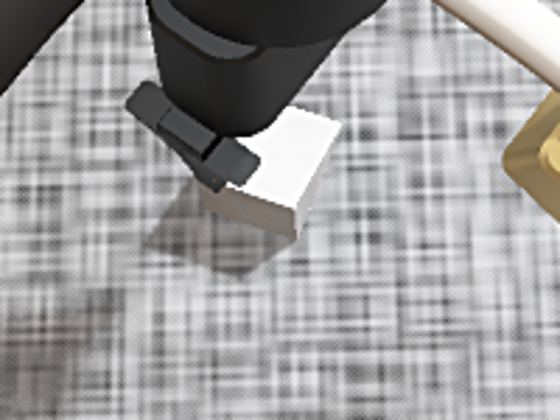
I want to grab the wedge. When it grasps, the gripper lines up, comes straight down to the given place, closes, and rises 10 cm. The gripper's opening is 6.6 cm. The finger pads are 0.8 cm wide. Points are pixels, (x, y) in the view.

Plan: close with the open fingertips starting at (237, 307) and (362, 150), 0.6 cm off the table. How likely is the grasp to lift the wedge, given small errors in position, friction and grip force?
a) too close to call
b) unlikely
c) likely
b
